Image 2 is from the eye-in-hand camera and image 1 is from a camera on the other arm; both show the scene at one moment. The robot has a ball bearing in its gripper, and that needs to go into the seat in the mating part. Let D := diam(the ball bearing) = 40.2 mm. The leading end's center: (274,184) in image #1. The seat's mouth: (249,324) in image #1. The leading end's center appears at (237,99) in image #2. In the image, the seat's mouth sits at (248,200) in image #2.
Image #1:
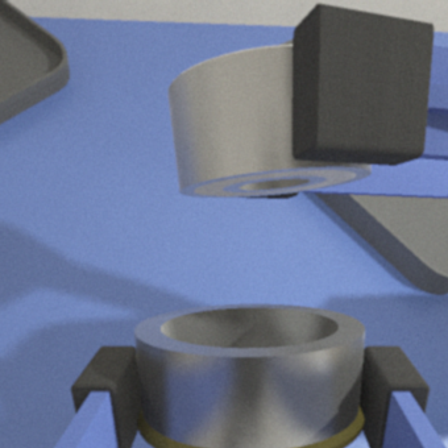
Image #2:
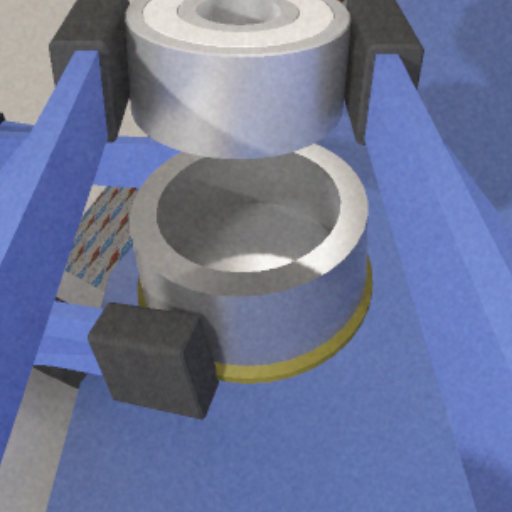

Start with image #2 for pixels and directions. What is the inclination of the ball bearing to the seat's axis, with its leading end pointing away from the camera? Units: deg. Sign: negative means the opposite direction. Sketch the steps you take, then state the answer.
If it were straight, the ball bearing would be seen about 59° from end-on
It's seen about 62° from end-on
Its back end leans 62 - 59 = 3° away from the camera, so its leading end points towards the camera
Answer: -3
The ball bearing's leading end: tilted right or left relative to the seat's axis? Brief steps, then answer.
Leading end at (237,99)
10 mm back along its center line: (237,51)
If it were straight, that would be at (232,53)
The difference has a component of 5.0 px right
At about 5.42 px/mm, that's 5.0 / 5.42 = 0.9 mm
Its back end leans asin(0.9 / 10) = 5° that way, so its leading end points left
Answer: Left
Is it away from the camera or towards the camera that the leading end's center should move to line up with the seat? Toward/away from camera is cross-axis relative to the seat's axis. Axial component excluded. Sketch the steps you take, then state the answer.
Image #2: leading end at (237,99), seat at (248,200)
Image #1: leading end at (274,184), seat at (249,324)
Let g be the gap along the axis, d the offset away from image #2's camera, and s the offset to the right in image #2
s ≈ -0.4 mm
In image #2 it looks 18.8 mm out along the axis: 0.76 g + 0.65 d = 18.8
In image #1 it looks 5.5 mm across the axis (right is positive): -0.93 d - 0.38 s = 5.5
Solving: g = 29.7 mm, d = -5.8 mm
Answer: Away
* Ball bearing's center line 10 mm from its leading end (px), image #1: (270,132)
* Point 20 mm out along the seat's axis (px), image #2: (241,125)
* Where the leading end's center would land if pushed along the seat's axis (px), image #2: (248,219)
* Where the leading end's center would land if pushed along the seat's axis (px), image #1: (273,322)
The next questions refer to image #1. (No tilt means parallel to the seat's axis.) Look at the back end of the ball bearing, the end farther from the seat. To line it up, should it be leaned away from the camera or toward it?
Toward it
